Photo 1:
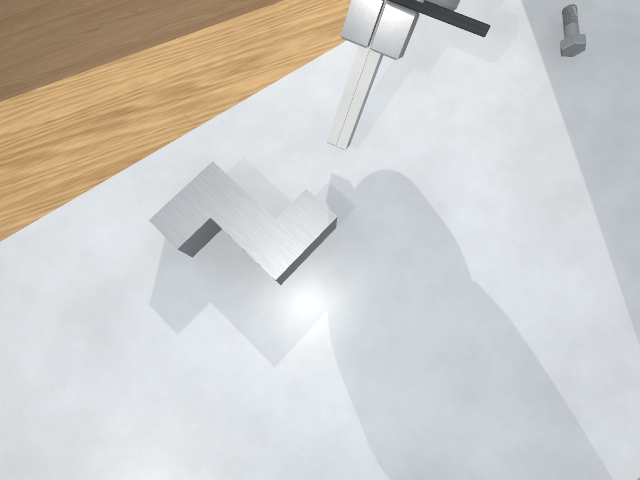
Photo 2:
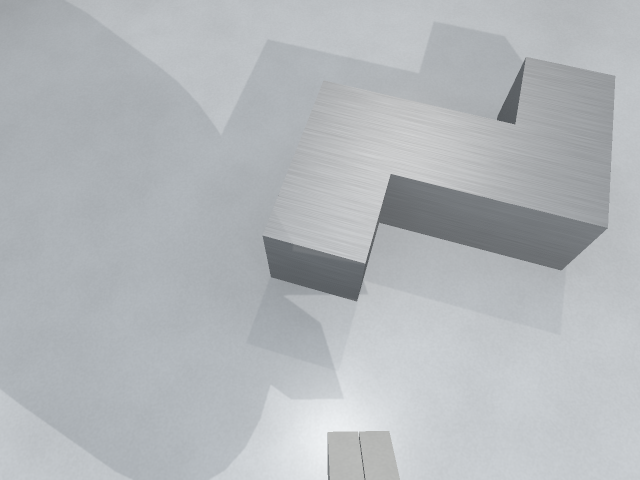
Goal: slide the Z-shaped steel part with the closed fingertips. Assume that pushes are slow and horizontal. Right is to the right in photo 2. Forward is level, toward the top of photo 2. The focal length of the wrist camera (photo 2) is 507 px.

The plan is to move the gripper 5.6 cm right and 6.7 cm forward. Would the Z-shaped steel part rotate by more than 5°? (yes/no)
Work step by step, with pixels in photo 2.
The push goes from [357, 450] to [542, 202].
In photo 2, it goes mostly up.
The center of mass is at [443, 176]. Projected to the push's height, it's at [445, 171].
The push's line passes right of the center of mass.
Pushing up, right of the center of mass, turns it counterclockwise.
Answer: yes

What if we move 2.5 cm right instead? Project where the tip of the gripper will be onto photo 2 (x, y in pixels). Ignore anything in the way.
[467, 450]

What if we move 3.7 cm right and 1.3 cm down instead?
[498, 454]
